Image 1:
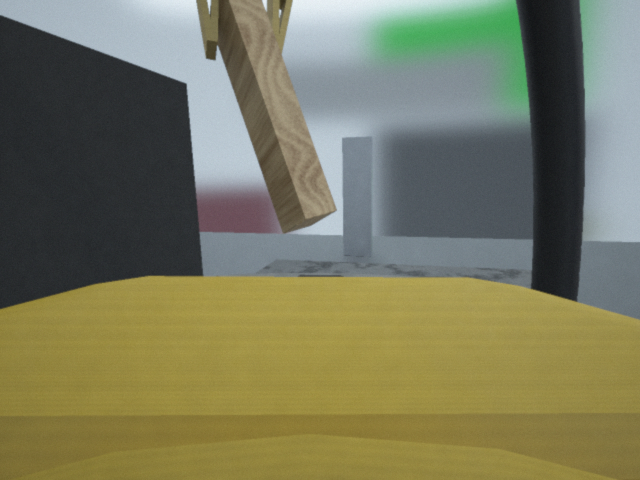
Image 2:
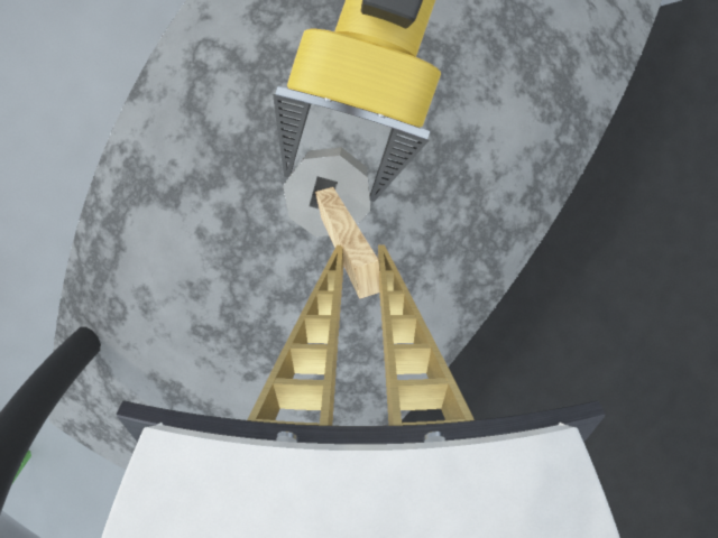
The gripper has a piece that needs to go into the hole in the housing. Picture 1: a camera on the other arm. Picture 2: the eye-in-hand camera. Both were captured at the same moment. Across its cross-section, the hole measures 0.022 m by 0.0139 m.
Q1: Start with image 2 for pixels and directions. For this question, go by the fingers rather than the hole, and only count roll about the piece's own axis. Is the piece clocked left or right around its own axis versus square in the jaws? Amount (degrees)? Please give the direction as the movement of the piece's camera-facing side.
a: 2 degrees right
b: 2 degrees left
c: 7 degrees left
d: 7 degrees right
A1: c
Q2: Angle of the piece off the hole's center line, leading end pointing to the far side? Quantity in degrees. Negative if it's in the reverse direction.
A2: -1
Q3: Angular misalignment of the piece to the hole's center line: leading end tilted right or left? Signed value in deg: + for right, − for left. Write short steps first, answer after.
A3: Leading end at [327, 202]
50 mm back along its center line: [351, 248]
If it were straight, that would be at [318, 241]
The difference has a component of 34.7 px right
At about 2.06 px/mm, that's 34.7 / 2.06 = 16.8 mm
Its rear end leans asin(16.8 / 50) = 20° that way, so its leading end points left
Answer: -20
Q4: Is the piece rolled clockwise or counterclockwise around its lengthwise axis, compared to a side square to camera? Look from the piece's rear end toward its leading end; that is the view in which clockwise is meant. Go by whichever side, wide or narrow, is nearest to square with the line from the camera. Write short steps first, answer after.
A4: Across its leading end, its midline runs from [318, 205] to [335, 200]
Square to the camera, that would run from [319, 207] to [334, 198]
So it's rolled about 15° clockwise
Answer: Clockwise
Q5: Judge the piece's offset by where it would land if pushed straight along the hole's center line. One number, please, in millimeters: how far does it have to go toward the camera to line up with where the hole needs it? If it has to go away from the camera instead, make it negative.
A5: -1.5 mm
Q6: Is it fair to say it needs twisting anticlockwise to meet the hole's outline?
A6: No
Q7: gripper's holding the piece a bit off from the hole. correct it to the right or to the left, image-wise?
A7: to the left
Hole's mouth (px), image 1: [320, 276]
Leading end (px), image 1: [308, 222]
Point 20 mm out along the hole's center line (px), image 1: [320, 212]
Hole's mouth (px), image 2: [323, 194]
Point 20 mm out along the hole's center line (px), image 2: [319, 205]
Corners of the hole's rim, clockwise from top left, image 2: [317, 176], [337, 181], [328, 212], [308, 206]
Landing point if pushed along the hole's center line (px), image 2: [329, 193]
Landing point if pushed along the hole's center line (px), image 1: [308, 276]
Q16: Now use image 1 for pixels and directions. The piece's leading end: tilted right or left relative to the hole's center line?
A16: Right
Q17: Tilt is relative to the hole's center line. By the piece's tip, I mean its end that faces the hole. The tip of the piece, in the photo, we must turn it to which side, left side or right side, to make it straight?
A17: left
